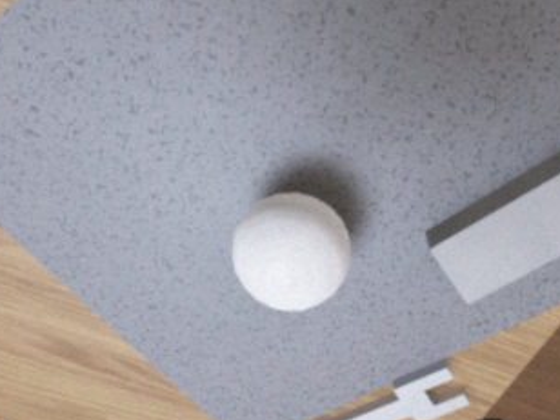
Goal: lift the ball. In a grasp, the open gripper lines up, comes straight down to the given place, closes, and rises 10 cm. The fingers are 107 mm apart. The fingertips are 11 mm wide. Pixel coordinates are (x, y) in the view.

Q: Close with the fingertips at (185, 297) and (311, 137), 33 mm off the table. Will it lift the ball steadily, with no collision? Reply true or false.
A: false
